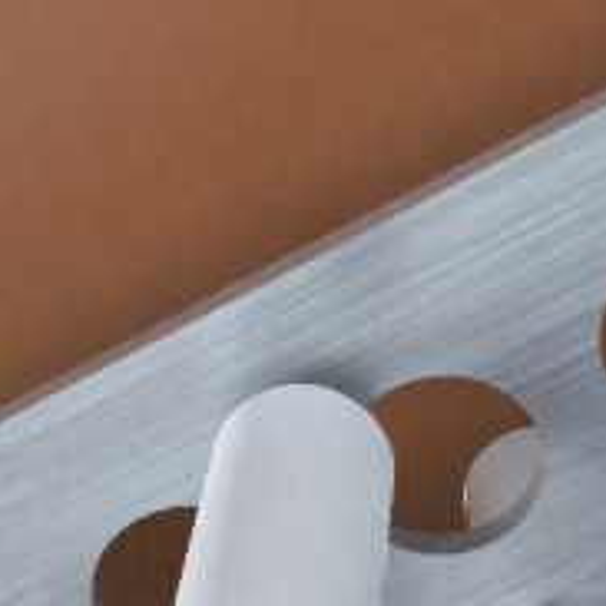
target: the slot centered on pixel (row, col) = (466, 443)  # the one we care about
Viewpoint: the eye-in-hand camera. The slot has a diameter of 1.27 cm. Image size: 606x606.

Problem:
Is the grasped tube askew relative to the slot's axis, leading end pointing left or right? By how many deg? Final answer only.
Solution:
6° right
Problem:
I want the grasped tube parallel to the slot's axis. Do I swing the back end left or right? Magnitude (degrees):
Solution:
6° right
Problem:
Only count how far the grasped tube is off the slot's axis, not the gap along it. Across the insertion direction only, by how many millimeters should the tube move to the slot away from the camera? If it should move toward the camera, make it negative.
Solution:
+2.0 mm
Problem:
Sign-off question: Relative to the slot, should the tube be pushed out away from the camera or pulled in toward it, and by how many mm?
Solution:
Out away from the camera, 2.0 mm
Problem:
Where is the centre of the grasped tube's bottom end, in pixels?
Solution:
(305, 456)
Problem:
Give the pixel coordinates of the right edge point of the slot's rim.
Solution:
(545, 458)
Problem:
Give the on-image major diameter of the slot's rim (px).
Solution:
205
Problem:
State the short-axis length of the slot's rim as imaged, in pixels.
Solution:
178
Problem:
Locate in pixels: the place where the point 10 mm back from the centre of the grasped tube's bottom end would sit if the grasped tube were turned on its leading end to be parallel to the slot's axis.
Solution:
(307, 560)
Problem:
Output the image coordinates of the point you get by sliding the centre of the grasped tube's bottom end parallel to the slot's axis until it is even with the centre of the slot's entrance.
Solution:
(305, 449)
